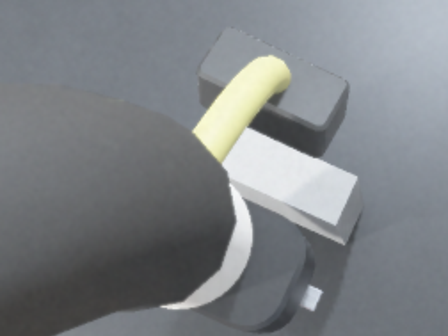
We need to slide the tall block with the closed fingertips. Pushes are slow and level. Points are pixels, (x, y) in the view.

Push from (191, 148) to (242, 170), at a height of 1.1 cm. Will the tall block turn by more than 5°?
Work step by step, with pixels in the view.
In the view, it goes mostly right.
The center of mass is at (289, 186). Projected to the push's height, it's at (295, 195).
The push's line passes through the center of mass.
Pushing right, through the center of mass, slides it with almost no turn.
Answer: No
